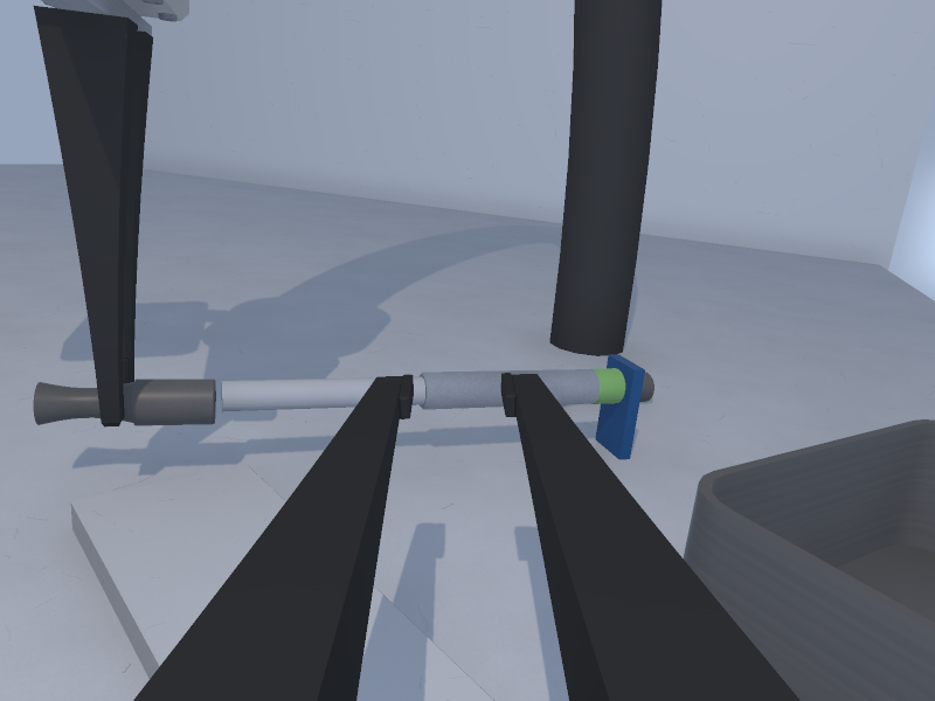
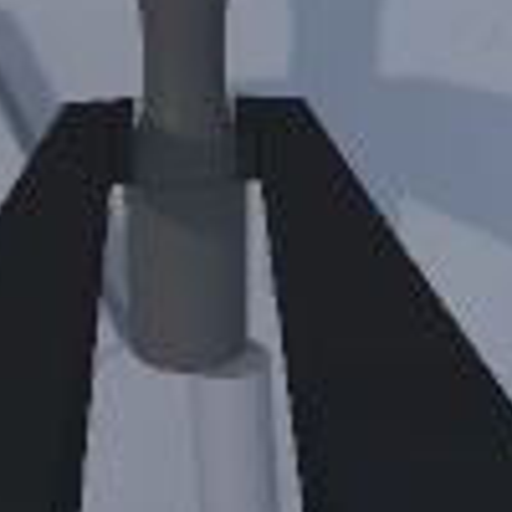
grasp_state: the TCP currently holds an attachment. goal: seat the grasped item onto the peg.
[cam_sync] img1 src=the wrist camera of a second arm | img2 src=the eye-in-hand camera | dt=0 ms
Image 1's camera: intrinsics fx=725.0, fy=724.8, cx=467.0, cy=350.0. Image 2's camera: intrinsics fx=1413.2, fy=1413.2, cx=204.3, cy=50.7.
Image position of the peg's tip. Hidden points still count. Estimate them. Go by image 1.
(222, 396)
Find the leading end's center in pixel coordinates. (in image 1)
(214, 401)
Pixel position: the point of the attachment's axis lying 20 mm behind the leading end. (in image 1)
(143, 402)
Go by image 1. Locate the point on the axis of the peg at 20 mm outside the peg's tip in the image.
(152, 398)
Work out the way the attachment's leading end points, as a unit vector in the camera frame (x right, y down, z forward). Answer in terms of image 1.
[0.96, 0.01, 0.29]
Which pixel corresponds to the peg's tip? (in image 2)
(228, 357)
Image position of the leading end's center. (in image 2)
(188, 343)
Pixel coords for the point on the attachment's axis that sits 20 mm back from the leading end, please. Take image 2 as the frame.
(186, 182)
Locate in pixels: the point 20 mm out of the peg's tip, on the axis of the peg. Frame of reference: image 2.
(217, 197)
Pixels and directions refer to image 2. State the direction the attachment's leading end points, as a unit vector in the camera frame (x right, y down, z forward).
[0.01, 0.96, 0.29]
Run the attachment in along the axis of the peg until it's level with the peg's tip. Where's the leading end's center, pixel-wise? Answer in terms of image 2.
(190, 360)
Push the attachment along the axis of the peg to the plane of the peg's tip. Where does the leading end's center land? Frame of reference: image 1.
(222, 401)
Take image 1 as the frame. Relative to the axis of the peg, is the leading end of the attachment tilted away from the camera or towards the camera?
Towards
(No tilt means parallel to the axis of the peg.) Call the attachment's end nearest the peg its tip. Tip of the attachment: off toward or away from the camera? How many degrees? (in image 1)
Toward, 3°
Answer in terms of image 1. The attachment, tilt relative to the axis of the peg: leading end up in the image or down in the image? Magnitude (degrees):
1° down
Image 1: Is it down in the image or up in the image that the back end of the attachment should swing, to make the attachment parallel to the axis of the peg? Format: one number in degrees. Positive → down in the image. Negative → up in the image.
1
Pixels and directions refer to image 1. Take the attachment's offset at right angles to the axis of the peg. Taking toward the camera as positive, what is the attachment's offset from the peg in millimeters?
4 mm
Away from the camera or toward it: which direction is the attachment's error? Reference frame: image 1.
Toward the camera.
